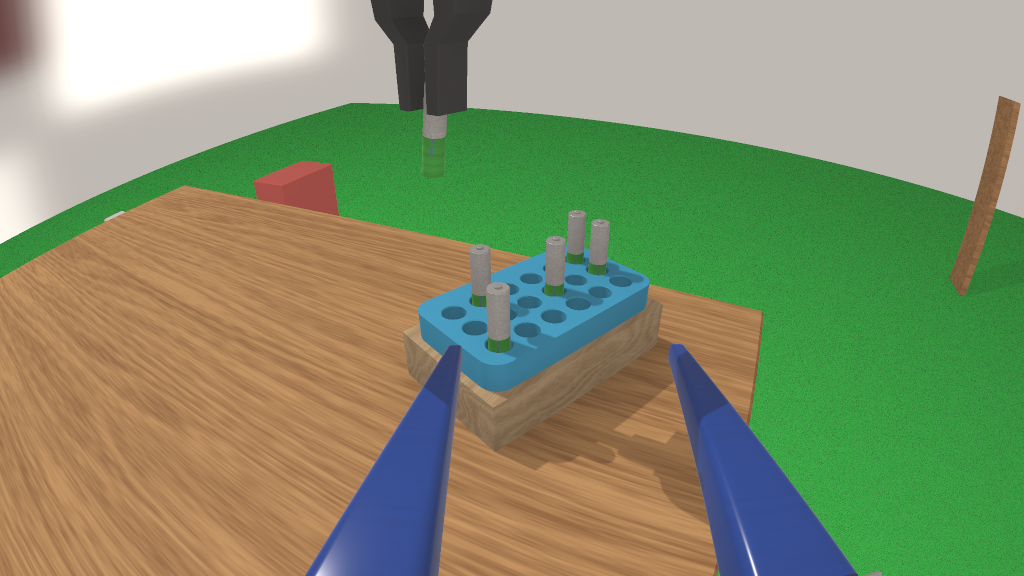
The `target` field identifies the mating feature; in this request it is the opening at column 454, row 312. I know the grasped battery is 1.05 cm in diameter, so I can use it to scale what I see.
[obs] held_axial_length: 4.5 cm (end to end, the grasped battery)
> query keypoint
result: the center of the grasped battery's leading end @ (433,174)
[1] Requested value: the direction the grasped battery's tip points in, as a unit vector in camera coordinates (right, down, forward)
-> [-0.10, 0.81, 0.58]
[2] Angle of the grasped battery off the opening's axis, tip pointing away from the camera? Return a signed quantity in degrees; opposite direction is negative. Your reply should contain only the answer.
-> +7
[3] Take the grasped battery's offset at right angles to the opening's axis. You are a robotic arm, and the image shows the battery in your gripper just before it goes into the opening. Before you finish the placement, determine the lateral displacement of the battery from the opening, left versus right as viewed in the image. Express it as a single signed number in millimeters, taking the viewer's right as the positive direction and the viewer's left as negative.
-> -5.5 mm
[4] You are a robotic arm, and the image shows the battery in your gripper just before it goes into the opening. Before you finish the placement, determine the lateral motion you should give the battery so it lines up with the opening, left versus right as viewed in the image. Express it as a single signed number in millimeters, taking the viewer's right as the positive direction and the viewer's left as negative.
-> +5.5 mm
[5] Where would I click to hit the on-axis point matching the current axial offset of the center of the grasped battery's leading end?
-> (445,177)
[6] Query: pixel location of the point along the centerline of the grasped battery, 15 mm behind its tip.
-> (434,144)
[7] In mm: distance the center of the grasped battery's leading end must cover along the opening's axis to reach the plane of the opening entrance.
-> 72.1 mm
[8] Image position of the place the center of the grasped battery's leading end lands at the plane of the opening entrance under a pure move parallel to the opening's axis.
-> (443,307)
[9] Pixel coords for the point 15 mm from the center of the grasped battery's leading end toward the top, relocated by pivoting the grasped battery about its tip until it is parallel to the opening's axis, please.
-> (431,142)
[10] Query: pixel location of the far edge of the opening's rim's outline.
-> (453,305)
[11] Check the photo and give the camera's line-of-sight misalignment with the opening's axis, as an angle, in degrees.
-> 57
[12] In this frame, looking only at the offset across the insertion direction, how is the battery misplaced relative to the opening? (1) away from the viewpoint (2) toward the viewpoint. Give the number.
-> 1
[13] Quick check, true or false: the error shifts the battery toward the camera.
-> False
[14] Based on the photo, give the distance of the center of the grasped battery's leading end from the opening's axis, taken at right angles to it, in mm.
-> 7.7
